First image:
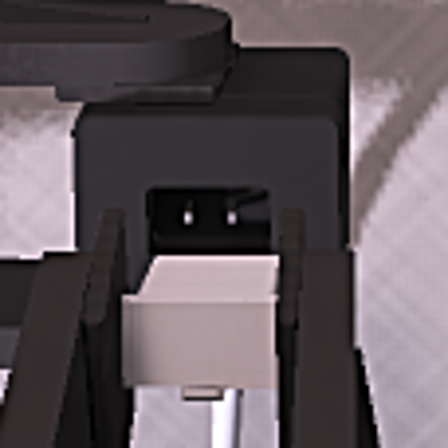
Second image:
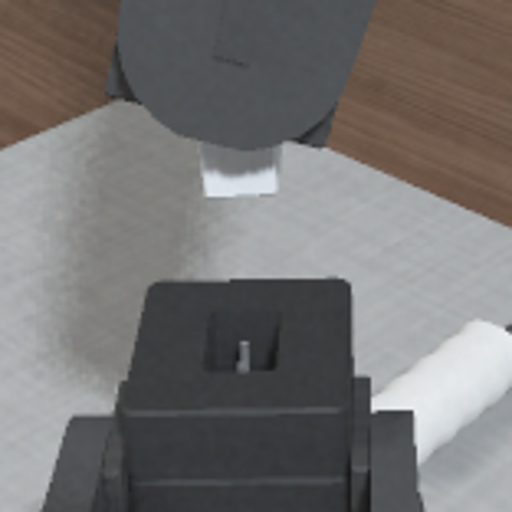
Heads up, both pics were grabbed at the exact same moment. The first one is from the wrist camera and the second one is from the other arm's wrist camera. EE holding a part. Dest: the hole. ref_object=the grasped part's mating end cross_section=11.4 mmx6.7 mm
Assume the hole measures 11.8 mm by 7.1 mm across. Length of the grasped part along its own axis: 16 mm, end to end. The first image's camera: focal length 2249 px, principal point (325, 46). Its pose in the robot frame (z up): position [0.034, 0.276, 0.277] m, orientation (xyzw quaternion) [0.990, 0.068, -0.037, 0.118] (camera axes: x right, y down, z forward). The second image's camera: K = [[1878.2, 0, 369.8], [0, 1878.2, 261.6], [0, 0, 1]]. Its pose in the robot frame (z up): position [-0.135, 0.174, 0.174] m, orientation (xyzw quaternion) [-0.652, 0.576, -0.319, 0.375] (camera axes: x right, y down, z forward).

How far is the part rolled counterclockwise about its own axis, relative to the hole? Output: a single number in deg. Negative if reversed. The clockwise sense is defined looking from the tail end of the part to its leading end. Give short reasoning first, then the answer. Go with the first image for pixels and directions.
Across its leading end, its midline runs from (154, 290) to (283, 291)
Matched to the hole, that would run from (154, 290) to (283, 291)
So it's rolled about 0°
So: 0
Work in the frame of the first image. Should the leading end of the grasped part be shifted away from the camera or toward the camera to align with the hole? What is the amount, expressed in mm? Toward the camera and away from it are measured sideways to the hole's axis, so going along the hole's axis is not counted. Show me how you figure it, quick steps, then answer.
The first image: leading end at (219, 291), hole at (208, 222)
The second image: leading end at (245, 171), hole at (242, 340)
Let g be the gap along the axis, d the offset away from the first image's camera, and s the offset to the right in the first image
s ≈ 2.5 mm
In the first image it looks 5.5 mm out along the axis: 0.31 g + 0.95 d - 0.02 s = 5.5
In the second image it looks 15.7 mm out along the axis: 0.87 g - 0.17 d + 0.47 s = 15.7
Solving: g = 16.8 mm, d = 0.4 mm
So: 0.4 mm toward
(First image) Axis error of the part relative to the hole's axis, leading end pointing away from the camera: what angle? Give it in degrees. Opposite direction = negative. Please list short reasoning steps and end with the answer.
Leading end at (219, 291)
10 mm back along its center line: (207, 324)
If it were straight, that would be at (209, 331)
The difference has a component of 5.8 px toward the camera
At about 11.32 px/mm, that's 5.8 / 11.32 = 0.5 mm
Its tail end leans asin(0.5 / 10) = 3° that way, so its leading end points away from the camera
So: 3
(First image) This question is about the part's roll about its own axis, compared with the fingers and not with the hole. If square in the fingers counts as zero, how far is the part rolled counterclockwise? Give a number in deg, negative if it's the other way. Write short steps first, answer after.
Across its leading end, its midline runs from (154, 290) to (283, 291)
Square in the fingers, that would run from (154, 291) to (283, 291)
So it's rolled about 0°
So: 0
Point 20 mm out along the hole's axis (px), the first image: (189, 292)
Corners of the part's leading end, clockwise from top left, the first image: (153, 253), (283, 254), (284, 328), (155, 327)
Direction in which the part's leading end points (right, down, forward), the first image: [0.05, -0.17, 0.98]
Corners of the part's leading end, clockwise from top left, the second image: (213, 147), (283, 143), (278, 196), (204, 201)
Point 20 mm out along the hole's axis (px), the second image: (231, 150)
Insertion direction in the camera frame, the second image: [0.02, 0.89, 0.46]
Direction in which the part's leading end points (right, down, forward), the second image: [0.08, 0.88, 0.48]
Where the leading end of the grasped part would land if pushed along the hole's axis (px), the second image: (253, 328)
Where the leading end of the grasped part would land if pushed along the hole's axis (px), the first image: (233, 232)
